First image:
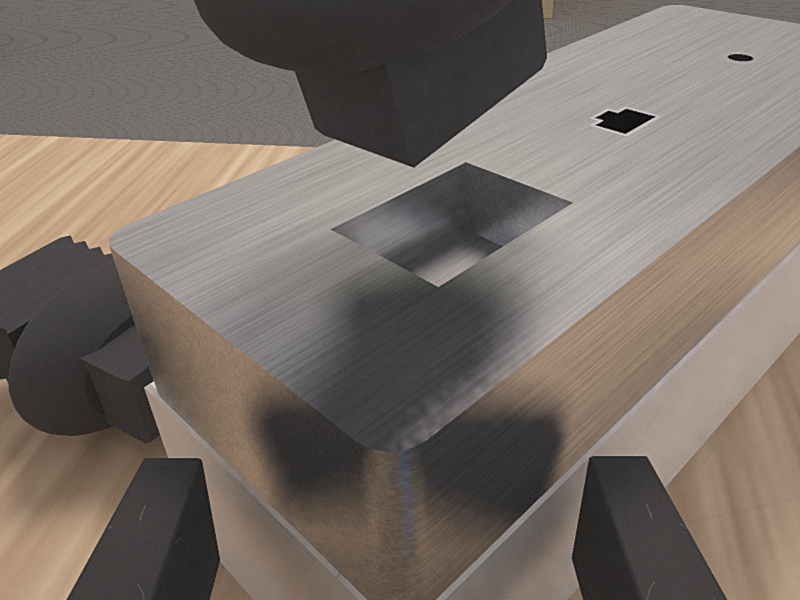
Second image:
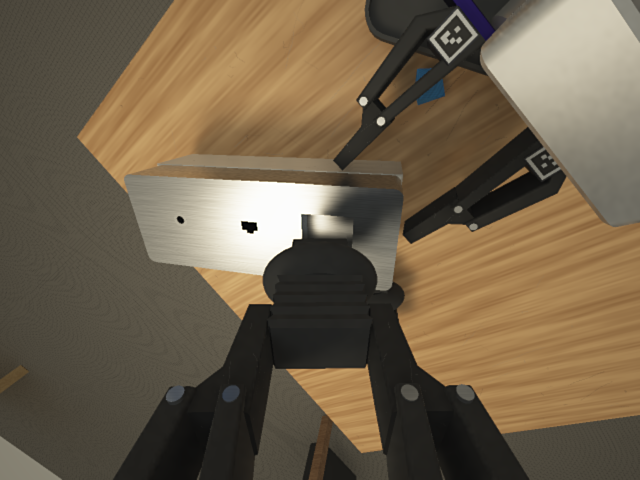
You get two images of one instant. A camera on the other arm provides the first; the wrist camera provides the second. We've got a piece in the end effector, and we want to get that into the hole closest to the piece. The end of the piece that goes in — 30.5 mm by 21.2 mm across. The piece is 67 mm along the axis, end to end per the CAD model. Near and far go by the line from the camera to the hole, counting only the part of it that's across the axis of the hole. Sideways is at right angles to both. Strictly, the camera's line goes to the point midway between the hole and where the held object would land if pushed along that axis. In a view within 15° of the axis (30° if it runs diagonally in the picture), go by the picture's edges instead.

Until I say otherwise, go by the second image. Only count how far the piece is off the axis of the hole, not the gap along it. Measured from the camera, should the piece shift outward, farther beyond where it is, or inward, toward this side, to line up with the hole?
Inward
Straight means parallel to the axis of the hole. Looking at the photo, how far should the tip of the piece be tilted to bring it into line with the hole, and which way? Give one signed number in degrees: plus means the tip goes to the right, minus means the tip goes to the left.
13°
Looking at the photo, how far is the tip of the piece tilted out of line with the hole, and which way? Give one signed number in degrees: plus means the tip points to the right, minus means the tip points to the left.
-13°
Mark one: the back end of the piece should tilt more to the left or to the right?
left
